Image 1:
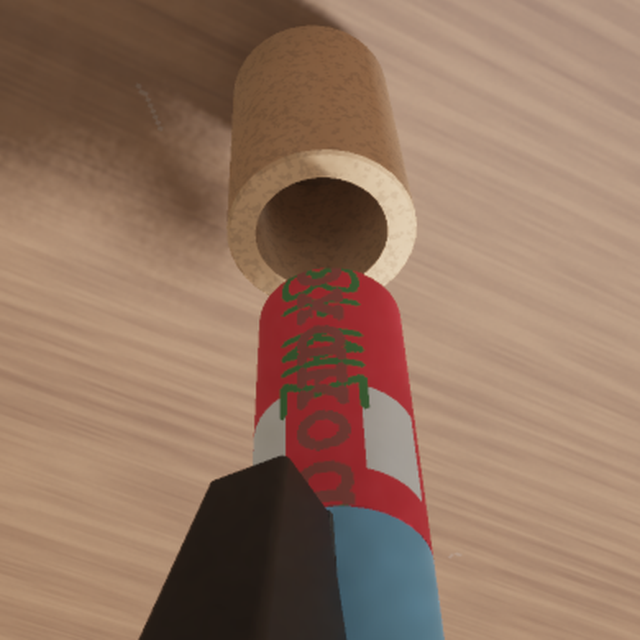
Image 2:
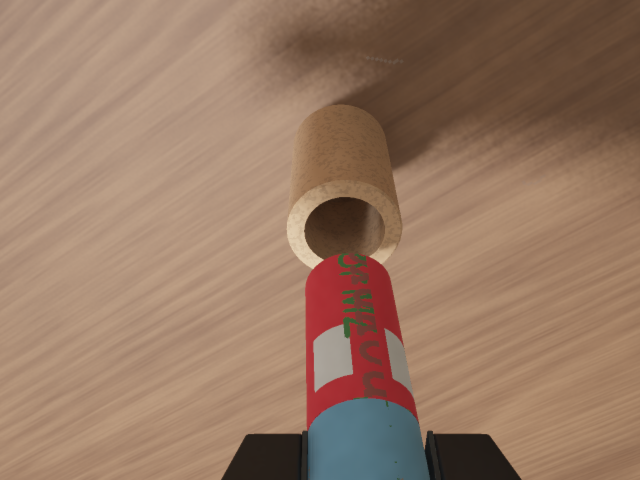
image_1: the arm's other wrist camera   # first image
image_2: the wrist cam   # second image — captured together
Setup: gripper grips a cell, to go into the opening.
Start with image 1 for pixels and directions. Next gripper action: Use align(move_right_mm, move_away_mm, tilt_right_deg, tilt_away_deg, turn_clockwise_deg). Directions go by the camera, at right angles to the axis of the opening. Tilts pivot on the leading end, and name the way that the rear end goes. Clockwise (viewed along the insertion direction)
align(-0.1, 0.1, 1, 1, 0)
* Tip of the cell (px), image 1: (329, 323)
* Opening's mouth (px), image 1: (321, 234)
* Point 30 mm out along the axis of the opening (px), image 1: (337, 419)
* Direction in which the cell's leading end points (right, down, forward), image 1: [0.03, -0.55, 0.83]
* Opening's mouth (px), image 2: (344, 231)
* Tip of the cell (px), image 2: (348, 287)
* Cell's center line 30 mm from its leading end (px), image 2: (363, 432)
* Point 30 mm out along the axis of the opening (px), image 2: (351, 344)
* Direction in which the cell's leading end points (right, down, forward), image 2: [-0.03, -0.55, 0.83]
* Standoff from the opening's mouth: 16 mm
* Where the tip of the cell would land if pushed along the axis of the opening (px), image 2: (344, 232)
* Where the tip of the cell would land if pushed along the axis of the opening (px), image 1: (322, 233)
